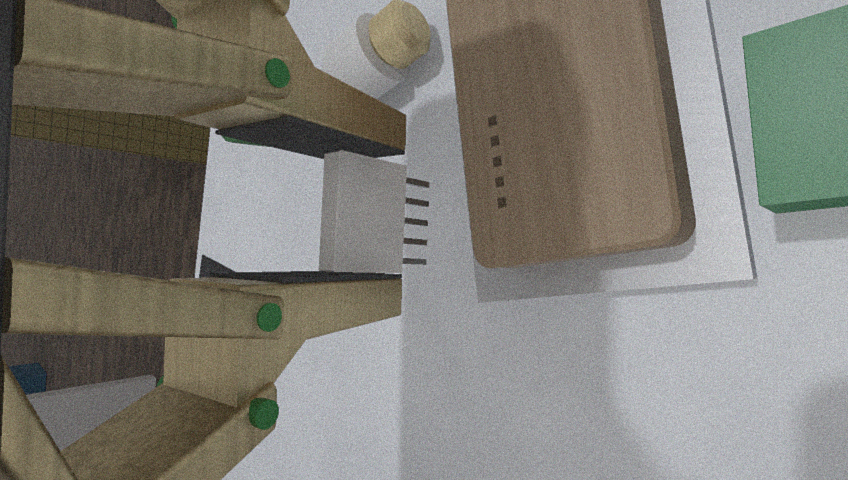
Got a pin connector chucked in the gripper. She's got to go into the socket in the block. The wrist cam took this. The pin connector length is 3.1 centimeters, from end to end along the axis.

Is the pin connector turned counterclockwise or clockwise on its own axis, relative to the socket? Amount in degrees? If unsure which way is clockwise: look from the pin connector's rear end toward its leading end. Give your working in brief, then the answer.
Across its leading end, its midline runs from (424, 264) to (427, 182)
Matched to the socket, that would run from (428, 264) to (423, 183)
So it's rolled about 9° clockwise
Answer: 9° clockwise

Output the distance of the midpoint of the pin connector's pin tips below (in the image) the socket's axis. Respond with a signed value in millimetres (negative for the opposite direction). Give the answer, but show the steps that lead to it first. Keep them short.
Leading end at (425, 223), socket at (496, 161)
Gap along the axis ≈ 2.2 mm
Pushed straight in, it lands at (431, 223)
Its miss has a component of 71.9 px down in the image
Scale that way ≈ 3.95 px/mm
Offset = 71.9 / 3.95 = 18.2 mm
Answer: 18.2

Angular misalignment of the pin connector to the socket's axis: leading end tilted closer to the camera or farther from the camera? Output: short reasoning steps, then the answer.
Leading end at (425, 223)
30 mm back along its center line: (332, 211)
If it were straight, that would be at (336, 216)
The difference has a component of 4.6 px farther from the camera
At about 2.92 px/mm, that's 4.6 / 2.92 = 1.6 mm
Its rear end leans asin(1.6 / 30) = 3° that way, so its leading end points closer to the camera
Answer: closer

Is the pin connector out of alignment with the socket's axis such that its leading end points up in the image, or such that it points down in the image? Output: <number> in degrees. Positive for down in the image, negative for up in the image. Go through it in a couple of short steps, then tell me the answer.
Leading end at (425, 223)
30 mm back along its center line: (332, 211)
If it were straight, that would be at (336, 216)
The difference has a component of 3.4 px up in the image
At about 4.53 px/mm, that's 3.4 / 4.53 = 0.8 mm
Its rear end leans asin(0.8 / 30) = 2° that way, so its leading end points down in the image
Answer: 2

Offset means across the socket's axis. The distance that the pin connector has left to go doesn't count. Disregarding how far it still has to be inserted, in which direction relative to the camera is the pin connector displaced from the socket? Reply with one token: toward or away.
away

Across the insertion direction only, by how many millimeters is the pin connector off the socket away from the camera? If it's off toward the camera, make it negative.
+17.2 mm

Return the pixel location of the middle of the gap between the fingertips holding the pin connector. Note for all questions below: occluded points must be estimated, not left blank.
(367, 215)

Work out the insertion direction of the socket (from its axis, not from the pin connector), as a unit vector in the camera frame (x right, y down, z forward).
[0.65, 0.03, 0.76]

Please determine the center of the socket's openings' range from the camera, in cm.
12.5 cm
